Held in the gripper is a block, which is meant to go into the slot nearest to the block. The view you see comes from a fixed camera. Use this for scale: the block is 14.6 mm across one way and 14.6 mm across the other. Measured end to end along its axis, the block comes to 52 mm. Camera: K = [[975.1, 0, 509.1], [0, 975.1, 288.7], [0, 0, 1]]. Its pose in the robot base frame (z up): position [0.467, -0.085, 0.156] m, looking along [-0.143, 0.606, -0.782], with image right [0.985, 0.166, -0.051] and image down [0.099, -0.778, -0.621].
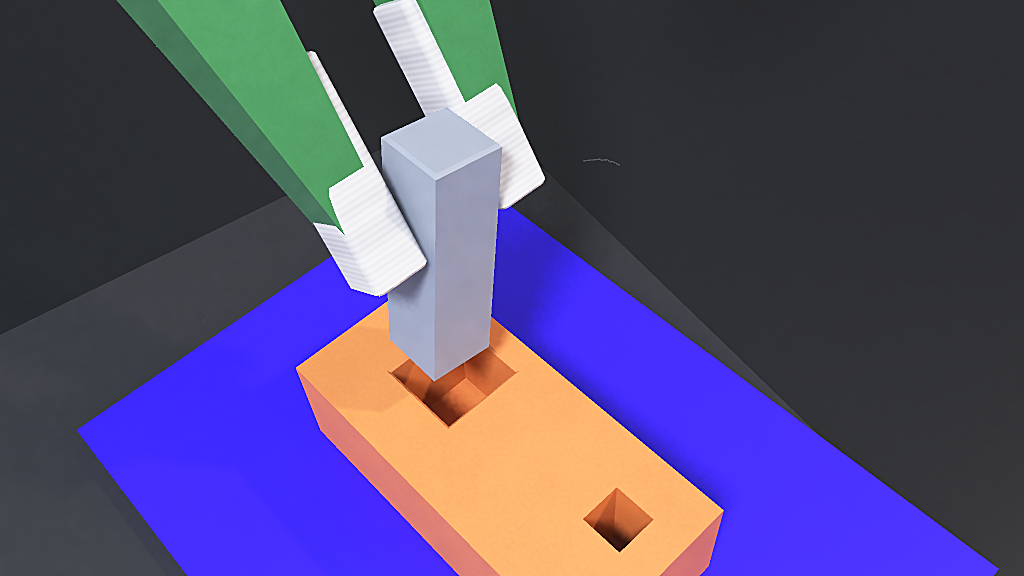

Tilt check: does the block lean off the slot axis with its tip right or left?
left

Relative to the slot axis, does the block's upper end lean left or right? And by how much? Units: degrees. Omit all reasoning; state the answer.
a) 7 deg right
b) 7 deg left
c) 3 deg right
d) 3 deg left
a

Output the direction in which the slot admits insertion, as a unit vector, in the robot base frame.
[0.00, 0.00, -1.00]

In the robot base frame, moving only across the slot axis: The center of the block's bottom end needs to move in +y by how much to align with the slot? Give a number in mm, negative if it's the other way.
0

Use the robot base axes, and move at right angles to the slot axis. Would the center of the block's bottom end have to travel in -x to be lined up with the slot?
no

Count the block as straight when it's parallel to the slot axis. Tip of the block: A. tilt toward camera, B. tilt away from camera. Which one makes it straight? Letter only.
B

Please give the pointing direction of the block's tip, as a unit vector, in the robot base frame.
[-0.09, -0.13, -0.99]

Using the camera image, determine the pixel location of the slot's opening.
(452, 370)

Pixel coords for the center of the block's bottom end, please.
(439, 344)

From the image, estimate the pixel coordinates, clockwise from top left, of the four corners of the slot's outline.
(390, 370), (456, 320), (515, 370), (448, 425)

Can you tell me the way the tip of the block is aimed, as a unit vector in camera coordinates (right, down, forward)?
[-0.06, 0.70, 0.71]

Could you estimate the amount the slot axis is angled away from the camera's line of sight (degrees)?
34 deg

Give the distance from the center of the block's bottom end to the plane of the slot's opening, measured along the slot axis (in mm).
10 mm

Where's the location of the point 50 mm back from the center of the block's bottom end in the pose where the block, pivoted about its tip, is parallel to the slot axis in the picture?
(407, 172)

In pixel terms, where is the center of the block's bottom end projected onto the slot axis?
(448, 344)

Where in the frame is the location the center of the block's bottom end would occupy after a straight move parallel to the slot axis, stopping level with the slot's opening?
(444, 370)

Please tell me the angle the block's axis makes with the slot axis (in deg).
9 deg
